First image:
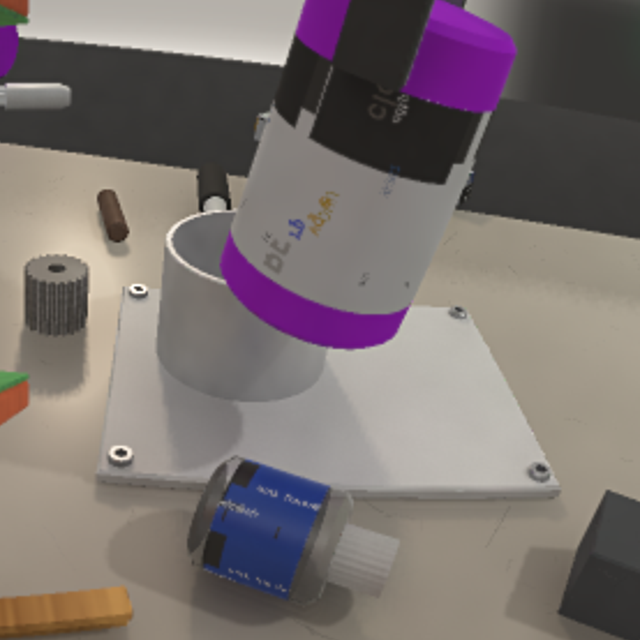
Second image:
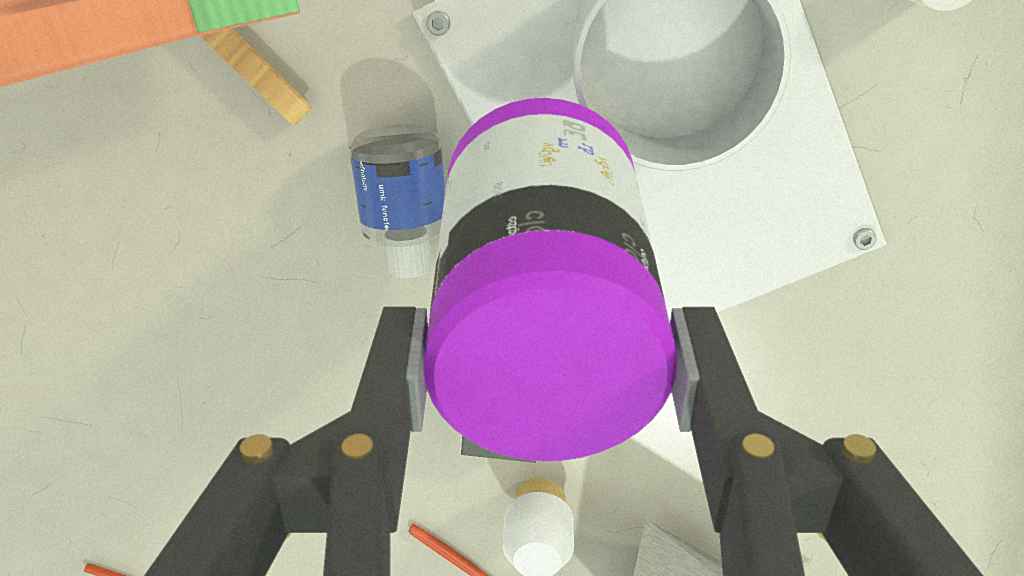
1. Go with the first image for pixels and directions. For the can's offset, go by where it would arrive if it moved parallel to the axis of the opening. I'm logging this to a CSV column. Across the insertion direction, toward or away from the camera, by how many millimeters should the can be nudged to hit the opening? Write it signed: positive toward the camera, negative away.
-39
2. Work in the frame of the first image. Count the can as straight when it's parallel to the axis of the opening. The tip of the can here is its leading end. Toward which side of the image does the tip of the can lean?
Left
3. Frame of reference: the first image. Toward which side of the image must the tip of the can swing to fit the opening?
Right
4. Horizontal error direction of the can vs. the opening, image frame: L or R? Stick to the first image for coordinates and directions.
R
